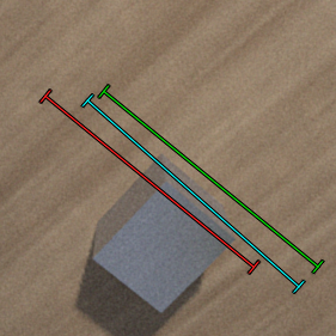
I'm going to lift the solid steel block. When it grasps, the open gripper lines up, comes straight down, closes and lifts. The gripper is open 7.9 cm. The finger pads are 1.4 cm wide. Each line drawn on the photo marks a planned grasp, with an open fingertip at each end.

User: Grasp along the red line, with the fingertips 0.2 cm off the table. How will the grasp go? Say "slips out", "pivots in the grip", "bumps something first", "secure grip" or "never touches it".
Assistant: secure grip
